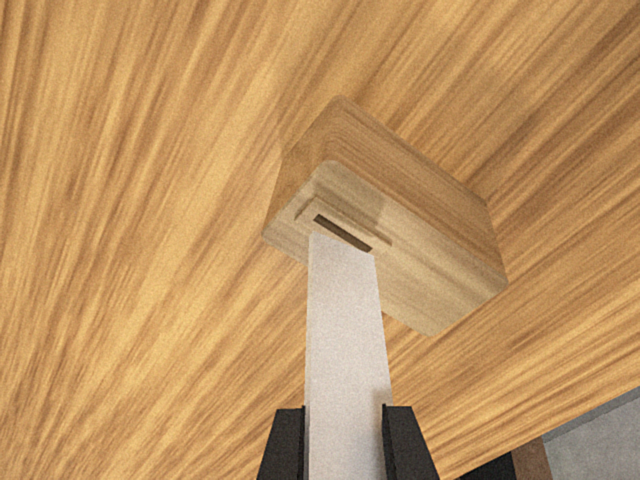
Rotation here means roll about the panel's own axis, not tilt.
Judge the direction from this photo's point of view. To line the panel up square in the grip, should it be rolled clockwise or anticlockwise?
anticlockwise
